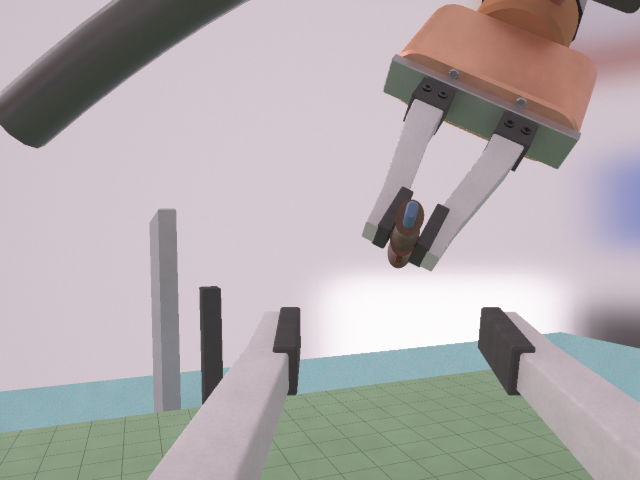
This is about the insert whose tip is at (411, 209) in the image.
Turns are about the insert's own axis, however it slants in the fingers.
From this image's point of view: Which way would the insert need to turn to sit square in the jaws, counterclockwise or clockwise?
clockwise
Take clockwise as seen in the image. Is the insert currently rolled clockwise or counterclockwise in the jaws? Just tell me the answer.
counterclockwise
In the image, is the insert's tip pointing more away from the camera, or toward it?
toward
